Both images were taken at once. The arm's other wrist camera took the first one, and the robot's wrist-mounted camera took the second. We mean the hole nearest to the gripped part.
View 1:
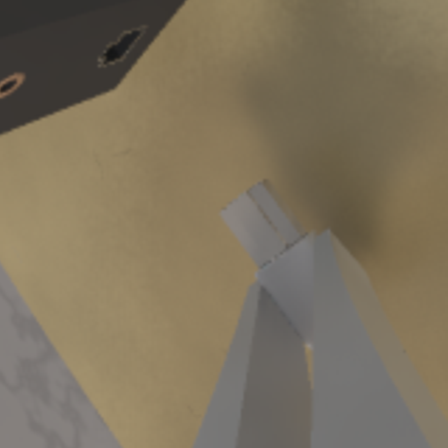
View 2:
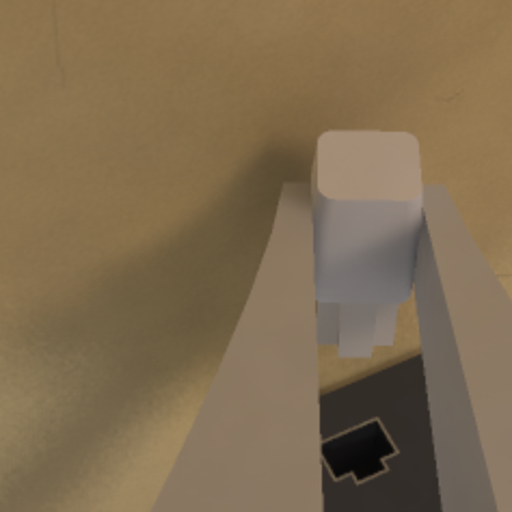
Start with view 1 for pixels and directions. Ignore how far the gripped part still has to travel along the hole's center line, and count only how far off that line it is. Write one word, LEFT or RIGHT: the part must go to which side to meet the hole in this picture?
LEFT
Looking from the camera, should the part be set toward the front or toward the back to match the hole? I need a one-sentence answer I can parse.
It should be set toward the back.
